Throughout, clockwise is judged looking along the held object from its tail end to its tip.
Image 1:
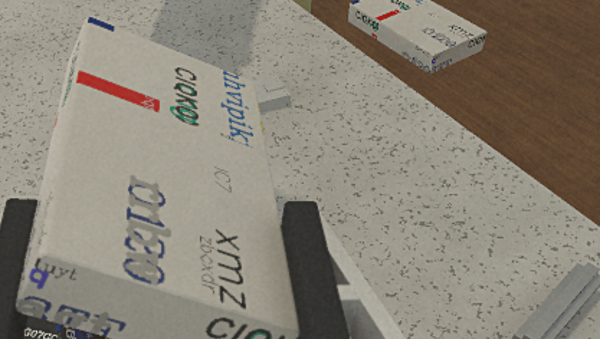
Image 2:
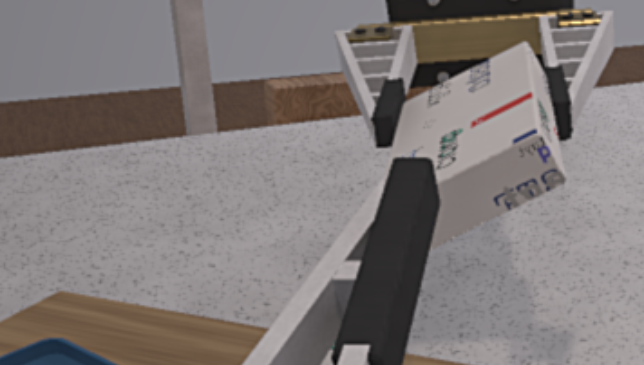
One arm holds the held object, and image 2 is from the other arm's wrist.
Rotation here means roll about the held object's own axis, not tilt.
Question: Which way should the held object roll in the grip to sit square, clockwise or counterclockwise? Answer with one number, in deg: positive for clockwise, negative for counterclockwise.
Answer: -23
